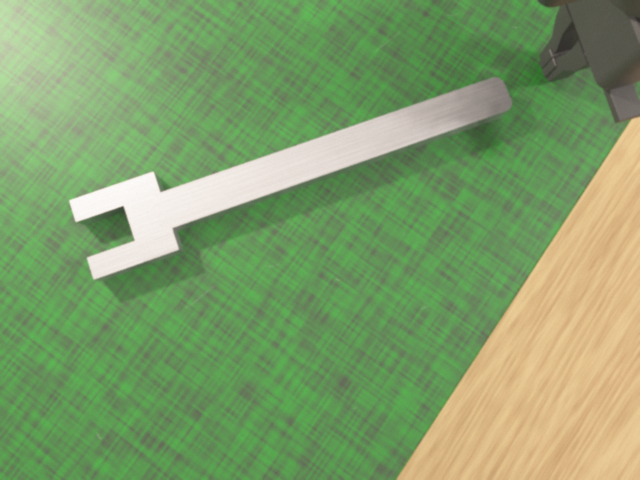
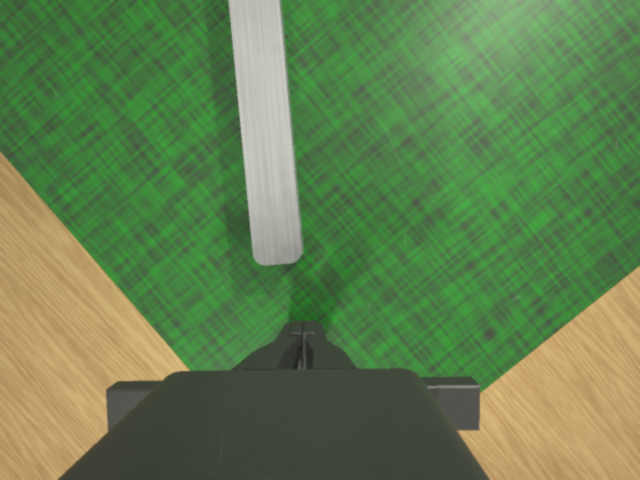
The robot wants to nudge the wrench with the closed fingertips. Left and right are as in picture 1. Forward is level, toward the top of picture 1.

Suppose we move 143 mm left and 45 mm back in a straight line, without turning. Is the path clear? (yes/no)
no
